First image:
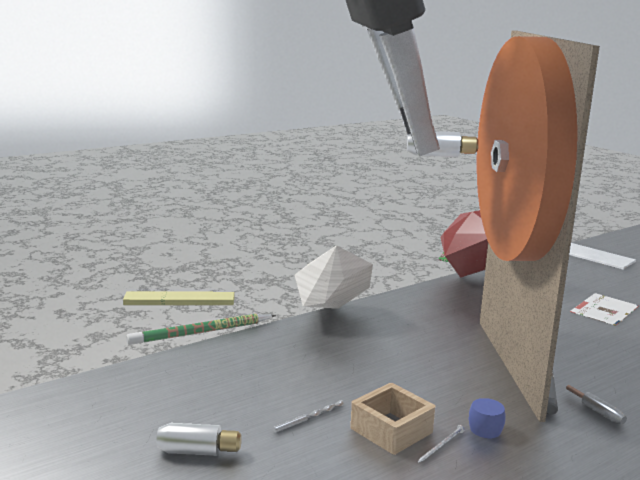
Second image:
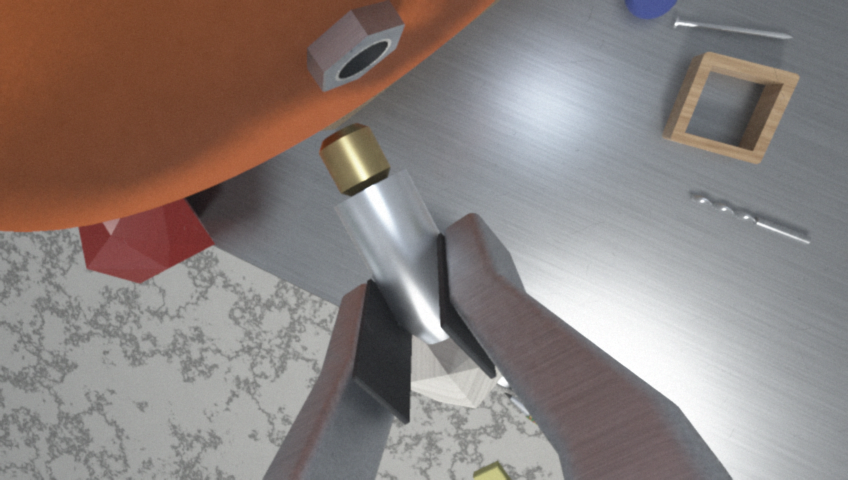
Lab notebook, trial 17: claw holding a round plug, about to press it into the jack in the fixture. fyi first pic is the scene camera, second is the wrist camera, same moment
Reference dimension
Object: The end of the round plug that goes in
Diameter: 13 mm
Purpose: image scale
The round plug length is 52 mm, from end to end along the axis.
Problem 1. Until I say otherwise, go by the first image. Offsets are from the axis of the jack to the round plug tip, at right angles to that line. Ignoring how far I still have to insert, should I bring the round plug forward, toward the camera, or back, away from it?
I should bring it forward.
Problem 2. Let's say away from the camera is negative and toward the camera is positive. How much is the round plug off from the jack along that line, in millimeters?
-11 mm
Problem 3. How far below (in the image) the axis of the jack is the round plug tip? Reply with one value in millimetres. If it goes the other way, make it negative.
-7
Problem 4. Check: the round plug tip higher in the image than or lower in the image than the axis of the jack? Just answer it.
Higher
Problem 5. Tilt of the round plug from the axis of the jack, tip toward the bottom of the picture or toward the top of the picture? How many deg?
1.0 degrees down
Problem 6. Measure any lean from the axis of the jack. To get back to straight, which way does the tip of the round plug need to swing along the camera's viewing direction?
Away from the camera
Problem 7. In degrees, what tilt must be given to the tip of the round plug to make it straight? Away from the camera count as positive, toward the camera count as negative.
+6.7°
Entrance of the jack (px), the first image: (495, 155)
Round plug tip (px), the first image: (477, 145)
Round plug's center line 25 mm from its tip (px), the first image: (443, 144)
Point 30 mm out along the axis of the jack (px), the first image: (455, 155)
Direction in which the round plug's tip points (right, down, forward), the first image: [1.00, 0.04, -0.05]
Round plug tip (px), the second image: (340, 132)
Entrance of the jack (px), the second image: (363, 60)
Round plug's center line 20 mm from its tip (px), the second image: (382, 210)
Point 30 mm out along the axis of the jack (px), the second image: (438, 171)
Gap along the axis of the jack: 10 mm
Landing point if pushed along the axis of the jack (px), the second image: (313, 93)
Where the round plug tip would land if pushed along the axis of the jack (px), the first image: (491, 145)
